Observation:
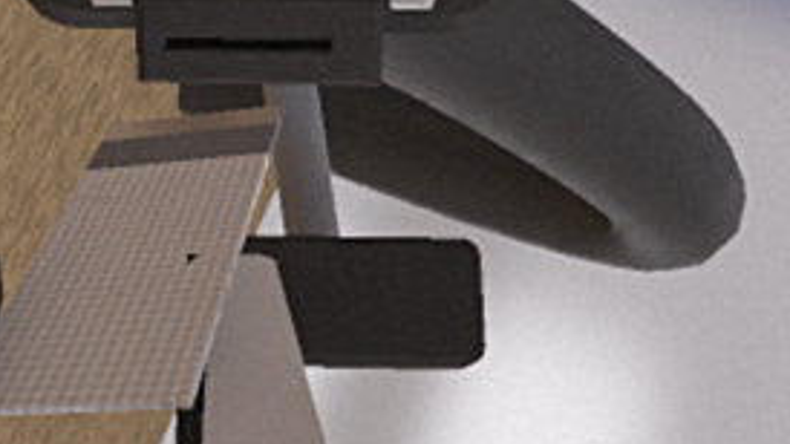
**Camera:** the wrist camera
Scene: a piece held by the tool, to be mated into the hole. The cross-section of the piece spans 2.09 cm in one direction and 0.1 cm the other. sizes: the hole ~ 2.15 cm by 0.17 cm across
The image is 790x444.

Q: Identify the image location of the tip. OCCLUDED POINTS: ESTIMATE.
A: (196, 118)
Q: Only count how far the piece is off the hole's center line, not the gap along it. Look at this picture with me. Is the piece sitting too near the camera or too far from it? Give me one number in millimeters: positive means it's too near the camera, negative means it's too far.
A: -1.5 mm
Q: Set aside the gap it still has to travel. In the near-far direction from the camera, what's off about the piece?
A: It's too far from the camera.
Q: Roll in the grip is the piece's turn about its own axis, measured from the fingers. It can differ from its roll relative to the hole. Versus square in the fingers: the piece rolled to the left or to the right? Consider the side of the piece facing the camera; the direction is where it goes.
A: Left
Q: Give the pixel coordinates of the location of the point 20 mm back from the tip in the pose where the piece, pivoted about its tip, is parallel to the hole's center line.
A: (183, 218)
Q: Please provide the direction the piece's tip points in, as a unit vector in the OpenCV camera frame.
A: [0.20, -0.38, 0.90]
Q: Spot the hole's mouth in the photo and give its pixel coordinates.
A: (247, 45)
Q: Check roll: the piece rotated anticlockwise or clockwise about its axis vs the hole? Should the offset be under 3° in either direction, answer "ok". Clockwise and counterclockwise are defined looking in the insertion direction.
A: Anticlockwise
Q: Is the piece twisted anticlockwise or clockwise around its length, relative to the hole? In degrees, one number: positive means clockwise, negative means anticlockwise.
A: -13
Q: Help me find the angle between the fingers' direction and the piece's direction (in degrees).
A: 12°
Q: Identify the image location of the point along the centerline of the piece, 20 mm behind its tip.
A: (151, 217)
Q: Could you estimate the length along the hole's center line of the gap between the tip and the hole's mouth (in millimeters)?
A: 17.4 mm
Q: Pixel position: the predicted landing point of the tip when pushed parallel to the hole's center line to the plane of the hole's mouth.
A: (204, 51)
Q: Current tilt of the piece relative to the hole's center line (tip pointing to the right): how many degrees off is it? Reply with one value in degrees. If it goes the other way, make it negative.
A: 9
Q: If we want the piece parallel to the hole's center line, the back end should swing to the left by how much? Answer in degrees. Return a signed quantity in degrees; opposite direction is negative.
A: -9
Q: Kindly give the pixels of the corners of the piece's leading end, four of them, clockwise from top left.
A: (111, 124), (282, 105), (284, 113), (113, 131)
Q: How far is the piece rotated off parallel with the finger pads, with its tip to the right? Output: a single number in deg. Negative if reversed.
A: 10
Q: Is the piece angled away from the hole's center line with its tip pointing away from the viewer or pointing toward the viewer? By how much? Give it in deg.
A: Toward, 1°
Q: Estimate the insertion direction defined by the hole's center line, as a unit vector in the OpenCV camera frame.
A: [0.04, -0.38, 0.92]
